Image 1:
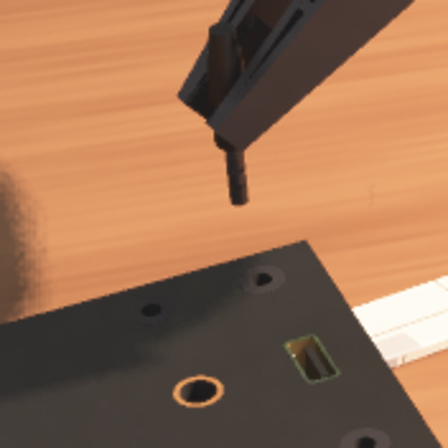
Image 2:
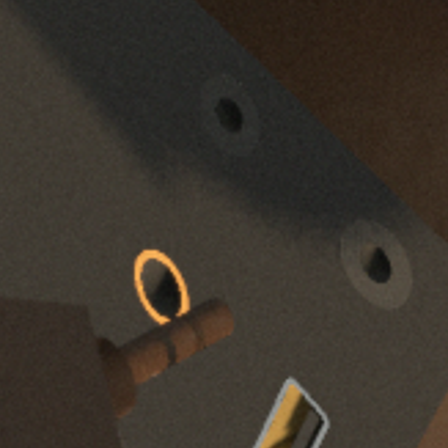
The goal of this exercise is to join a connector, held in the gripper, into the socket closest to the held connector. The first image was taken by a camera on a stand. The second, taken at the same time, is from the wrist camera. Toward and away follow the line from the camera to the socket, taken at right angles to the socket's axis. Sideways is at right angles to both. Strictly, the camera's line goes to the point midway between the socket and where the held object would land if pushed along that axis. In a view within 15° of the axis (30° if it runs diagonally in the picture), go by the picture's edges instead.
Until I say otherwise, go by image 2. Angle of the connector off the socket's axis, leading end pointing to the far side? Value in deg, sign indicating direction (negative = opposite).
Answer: -0.9
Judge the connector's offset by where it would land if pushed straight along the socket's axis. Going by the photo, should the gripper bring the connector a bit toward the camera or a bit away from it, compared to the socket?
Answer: A bit toward the camera, 1 mm.
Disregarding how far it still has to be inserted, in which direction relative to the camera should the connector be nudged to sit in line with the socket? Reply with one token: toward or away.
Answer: toward
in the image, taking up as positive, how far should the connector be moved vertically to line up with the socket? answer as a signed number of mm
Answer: -2 mm
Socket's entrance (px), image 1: [261, 279]
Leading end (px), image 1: [239, 202]
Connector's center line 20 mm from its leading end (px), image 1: [230, 113]
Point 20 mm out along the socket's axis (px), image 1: [251, 192]
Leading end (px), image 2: [223, 314]
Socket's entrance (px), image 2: [375, 263]
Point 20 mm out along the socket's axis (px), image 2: [233, 338]
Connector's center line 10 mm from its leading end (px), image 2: [144, 357]
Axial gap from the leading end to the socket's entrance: 19 mm
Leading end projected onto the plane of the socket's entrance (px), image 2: [355, 246]
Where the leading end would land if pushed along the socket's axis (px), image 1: [249, 284]
